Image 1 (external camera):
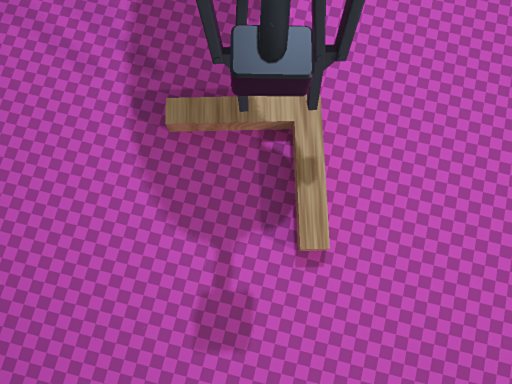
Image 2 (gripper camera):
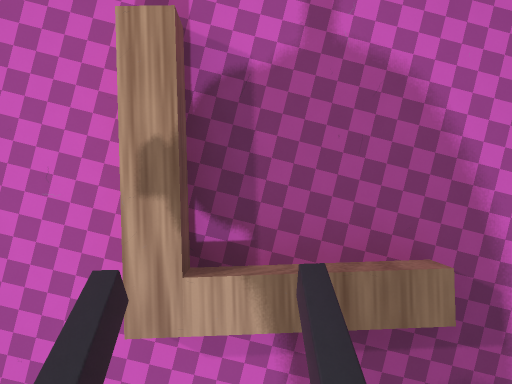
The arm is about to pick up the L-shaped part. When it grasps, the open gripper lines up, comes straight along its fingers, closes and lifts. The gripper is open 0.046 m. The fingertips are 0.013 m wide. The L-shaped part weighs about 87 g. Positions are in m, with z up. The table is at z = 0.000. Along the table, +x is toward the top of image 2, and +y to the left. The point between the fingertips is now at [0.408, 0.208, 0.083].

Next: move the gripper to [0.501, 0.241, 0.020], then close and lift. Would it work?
Yes.

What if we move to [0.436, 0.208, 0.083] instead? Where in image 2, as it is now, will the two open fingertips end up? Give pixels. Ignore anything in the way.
[124, 181] and [297, 176]

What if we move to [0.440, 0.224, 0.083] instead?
[64, 164] and [238, 160]

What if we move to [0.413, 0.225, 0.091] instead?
[44, 272] and [233, 266]

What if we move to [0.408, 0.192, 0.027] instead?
[207, 251] and [316, 248]
